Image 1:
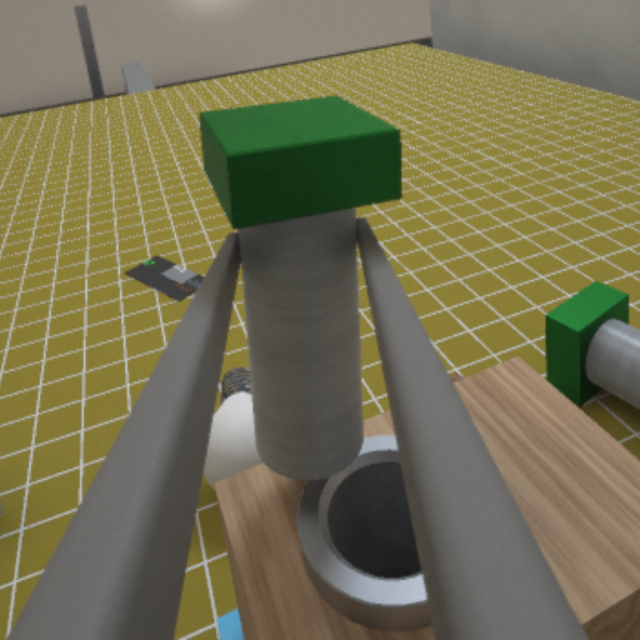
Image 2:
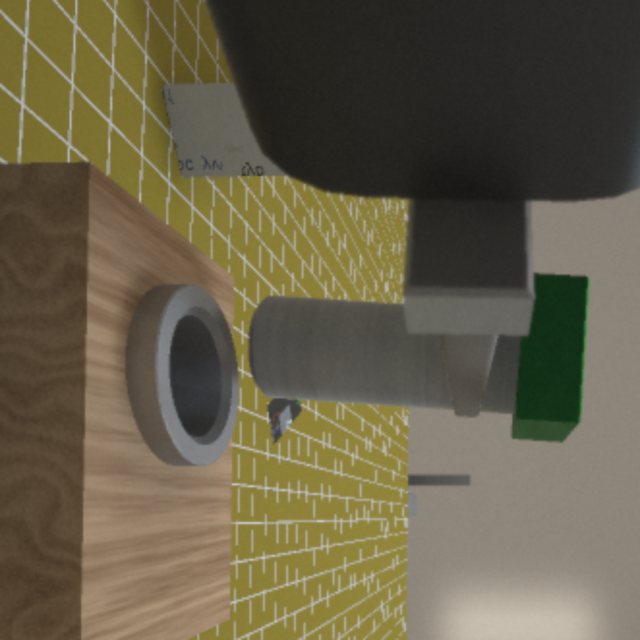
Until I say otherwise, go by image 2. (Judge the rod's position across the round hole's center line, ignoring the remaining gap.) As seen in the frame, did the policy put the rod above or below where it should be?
Above
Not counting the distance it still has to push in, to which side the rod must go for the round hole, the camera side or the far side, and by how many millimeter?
To the camera side, 21.5 mm.
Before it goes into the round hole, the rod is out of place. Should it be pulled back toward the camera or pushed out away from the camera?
Pulled back
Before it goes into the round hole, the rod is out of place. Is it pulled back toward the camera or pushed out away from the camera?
Pushed out
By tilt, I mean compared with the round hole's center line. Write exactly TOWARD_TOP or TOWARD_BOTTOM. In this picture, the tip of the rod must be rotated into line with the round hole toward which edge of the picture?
TOWARD_BOTTOM
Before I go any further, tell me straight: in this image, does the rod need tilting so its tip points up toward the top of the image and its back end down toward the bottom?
No
